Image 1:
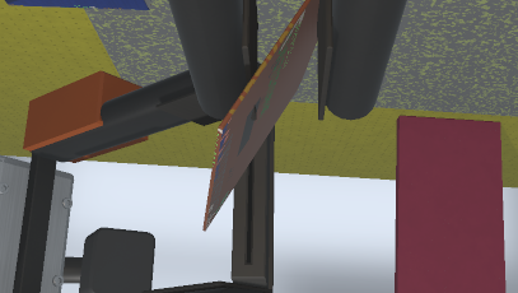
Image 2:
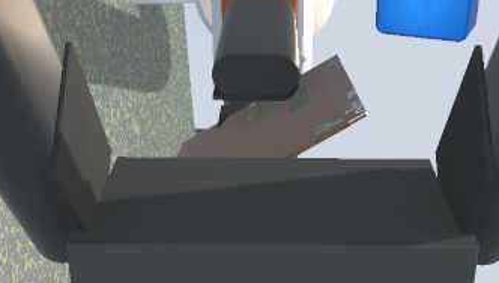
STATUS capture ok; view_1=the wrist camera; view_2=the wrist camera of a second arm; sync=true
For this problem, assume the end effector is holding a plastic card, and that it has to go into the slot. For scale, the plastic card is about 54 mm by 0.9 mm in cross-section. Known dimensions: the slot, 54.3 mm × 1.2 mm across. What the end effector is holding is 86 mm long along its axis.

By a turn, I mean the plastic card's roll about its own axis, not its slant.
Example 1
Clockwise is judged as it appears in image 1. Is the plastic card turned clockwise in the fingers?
yes
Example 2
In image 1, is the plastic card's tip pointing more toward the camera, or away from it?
away
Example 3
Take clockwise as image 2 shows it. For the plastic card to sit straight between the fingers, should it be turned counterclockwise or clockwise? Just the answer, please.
clockwise
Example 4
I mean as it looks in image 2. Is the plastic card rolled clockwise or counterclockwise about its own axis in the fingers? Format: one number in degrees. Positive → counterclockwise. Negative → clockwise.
30
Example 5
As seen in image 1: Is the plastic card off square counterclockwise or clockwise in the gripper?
clockwise
